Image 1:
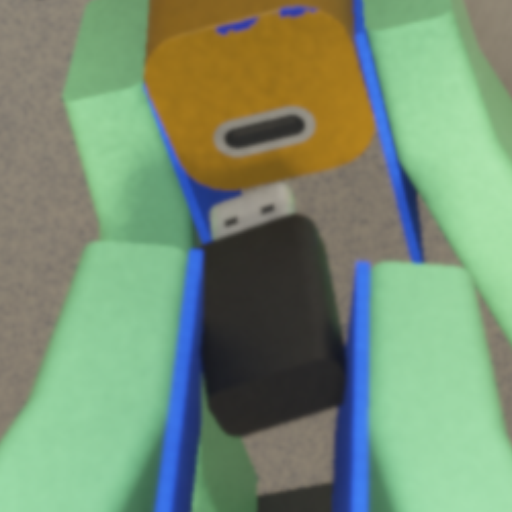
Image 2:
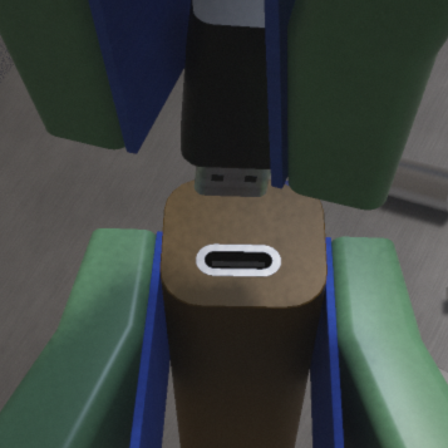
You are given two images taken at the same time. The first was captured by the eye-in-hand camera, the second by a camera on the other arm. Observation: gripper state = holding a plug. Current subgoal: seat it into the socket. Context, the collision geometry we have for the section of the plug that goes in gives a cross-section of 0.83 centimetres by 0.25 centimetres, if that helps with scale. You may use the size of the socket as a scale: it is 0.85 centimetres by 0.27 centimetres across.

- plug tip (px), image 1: (250, 201)
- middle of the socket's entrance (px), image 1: (264, 131)
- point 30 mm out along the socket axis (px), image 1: (269, 351)
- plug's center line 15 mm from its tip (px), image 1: (267, 312)
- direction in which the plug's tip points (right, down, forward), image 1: [-0.13, -0.74, 0.66]
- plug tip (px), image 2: (230, 189)
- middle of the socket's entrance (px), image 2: (238, 260)
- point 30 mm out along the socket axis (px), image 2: (243, 74)
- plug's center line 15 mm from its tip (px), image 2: (245, 90)
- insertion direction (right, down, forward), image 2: [-0.05, 0.53, 0.85]
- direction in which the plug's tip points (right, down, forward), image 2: [-0.15, 0.52, 0.84]
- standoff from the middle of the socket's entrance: 11.8 mm
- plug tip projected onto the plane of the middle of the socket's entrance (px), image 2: (229, 250)
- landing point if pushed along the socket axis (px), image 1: (249, 123)
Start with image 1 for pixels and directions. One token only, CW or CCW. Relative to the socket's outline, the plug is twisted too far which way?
CCW
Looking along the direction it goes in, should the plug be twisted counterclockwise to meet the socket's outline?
No.
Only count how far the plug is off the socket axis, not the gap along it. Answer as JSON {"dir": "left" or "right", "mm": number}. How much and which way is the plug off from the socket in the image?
{"dir": "left", "mm": 1.5}
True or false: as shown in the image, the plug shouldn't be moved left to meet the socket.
True
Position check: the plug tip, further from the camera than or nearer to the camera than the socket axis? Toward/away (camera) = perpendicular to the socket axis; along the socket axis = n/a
nearer
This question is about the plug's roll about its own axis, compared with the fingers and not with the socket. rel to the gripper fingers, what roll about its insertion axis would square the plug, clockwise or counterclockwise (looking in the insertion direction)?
clockwise
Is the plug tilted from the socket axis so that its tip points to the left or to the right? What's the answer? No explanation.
left
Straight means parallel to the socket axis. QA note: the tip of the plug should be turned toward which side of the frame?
Right
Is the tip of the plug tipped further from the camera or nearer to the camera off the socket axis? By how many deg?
1.4° further
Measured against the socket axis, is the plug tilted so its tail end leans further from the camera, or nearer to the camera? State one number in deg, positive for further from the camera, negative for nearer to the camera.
-1.4
